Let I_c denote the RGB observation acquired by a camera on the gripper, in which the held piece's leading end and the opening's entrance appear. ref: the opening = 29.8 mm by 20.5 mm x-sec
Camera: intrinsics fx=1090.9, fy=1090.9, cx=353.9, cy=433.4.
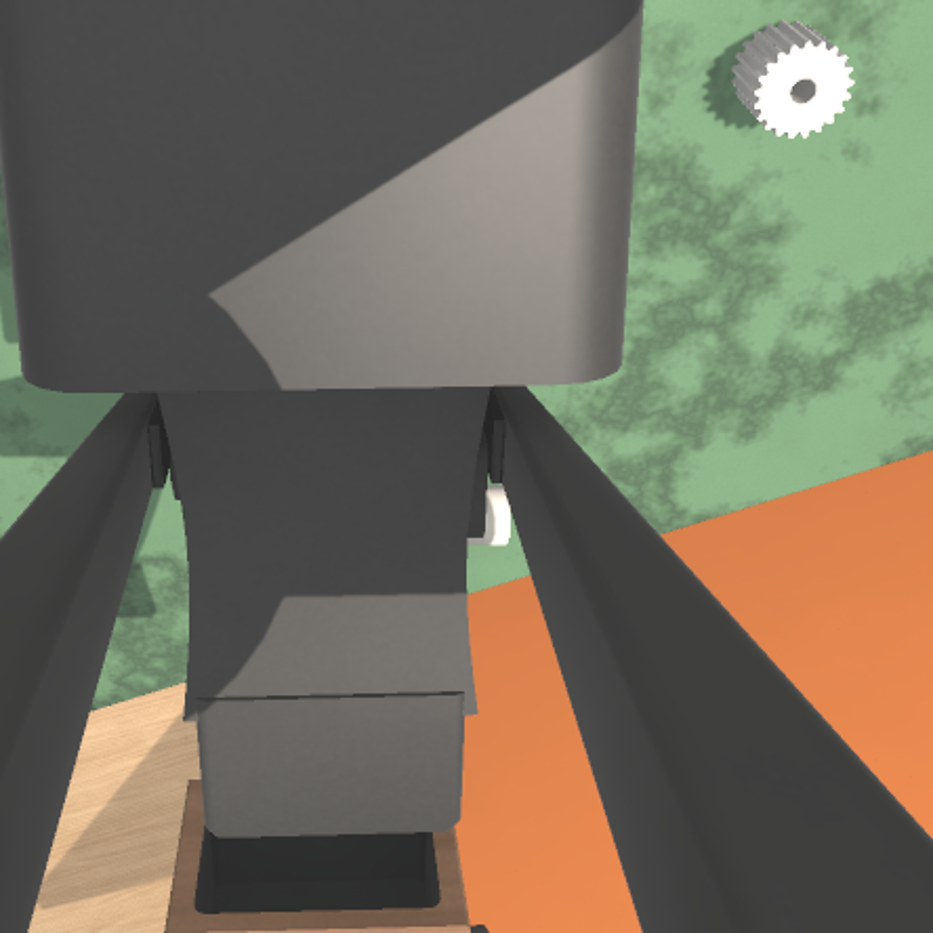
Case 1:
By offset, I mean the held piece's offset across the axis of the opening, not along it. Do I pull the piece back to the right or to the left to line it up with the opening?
left
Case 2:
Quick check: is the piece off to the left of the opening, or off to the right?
It's off to the right.
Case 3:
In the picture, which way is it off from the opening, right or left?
right
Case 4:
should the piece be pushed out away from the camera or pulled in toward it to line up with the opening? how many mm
pushed out away from the camera, 0.7 mm
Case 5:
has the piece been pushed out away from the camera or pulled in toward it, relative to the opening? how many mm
pulled in toward the camera, 0.7 mm
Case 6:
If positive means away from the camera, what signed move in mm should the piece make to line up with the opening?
+0.7 mm
